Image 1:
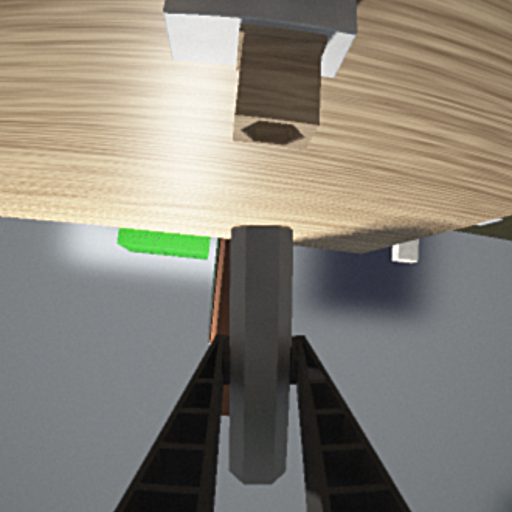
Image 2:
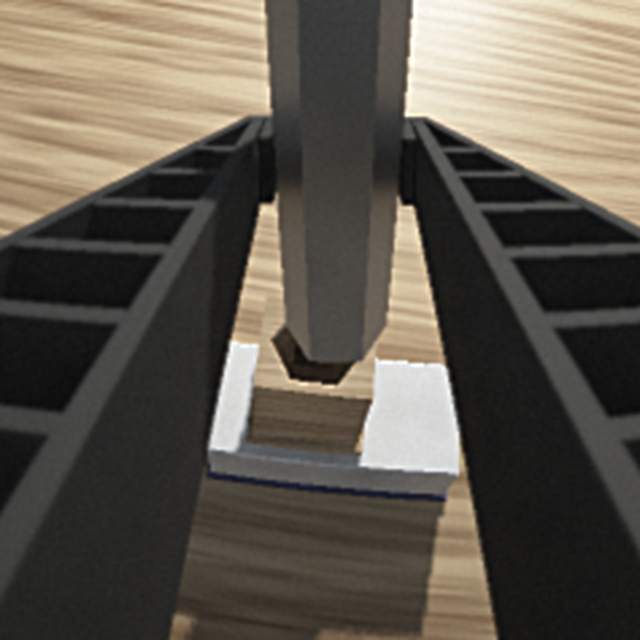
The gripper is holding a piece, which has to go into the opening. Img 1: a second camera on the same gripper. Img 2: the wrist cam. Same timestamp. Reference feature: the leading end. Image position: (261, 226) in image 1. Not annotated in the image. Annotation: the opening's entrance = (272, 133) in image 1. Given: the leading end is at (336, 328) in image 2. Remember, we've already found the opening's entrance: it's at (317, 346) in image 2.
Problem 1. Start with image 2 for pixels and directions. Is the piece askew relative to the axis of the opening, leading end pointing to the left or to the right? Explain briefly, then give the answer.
Leading end at (336, 328)
50 mm back along its center line: (337, 162)
If it were straight, that would be at (363, 187)
The difference has a component of 29.5 px to the left
At about 5.78 px/mm, that's 29.5 / 5.78 = 5.1 mm
Its tail end leans asin(5.1 / 50) = 6° that way, so its leading end points to the right
Final answer: right

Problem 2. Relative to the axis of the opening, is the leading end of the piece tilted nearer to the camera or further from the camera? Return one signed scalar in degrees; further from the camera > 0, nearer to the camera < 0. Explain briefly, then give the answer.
If it were straight, the piece would be seen about 29° from end-on
It's seen about 35° from end-on
Its tail end leans 35 - 29 = 6° further from the camera, so its leading end points nearer to the camera
Final answer: -6

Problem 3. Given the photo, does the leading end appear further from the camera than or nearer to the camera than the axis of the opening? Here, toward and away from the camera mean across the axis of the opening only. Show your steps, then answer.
Image 2: leading end at (336, 328), opening at (317, 346)
Image 1: leading end at (261, 226), opening at (272, 133)
Let g be the gap along the axis, d the offset away from image 2's camera, and s the offset to the right in image 2
s ≈ 3.7 mm
In image 2 it looks 4.8 mm out along the axis: 0.46 g + 0.89 d - 0.02 s = 4.8
In image 1 it looks 32.9 mm out along the axis: 0.93 g + 0.37 d - 0.06 s = 32.9
Solving: g = 42.1 mm, d = -16.3 mm
Final answer: nearer

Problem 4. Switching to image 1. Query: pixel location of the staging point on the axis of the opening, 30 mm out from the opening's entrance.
(266, 202)

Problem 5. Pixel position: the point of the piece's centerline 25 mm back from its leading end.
(261, 296)

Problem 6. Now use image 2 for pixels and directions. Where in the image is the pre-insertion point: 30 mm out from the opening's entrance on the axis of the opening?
(326, 292)

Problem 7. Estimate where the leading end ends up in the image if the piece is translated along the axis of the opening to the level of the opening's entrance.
(321, 401)

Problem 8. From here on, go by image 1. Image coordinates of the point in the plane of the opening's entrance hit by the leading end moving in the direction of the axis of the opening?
(271, 116)
